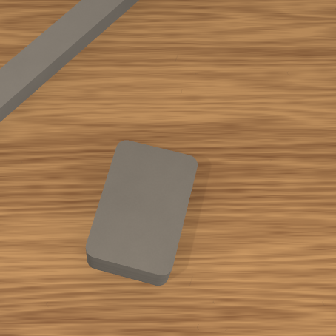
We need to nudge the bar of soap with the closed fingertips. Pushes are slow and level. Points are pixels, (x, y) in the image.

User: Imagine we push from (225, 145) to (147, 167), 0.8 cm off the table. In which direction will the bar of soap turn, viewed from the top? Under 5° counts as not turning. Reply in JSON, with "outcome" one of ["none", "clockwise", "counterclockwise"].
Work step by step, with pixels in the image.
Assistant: In the image, it goes mostly left.
The center of mass is at (142, 211).
The push's line passes above the center of mass.
Pushing left, above the center of mass, turns it counterclockwise.
Answer: {"outcome": "counterclockwise"}
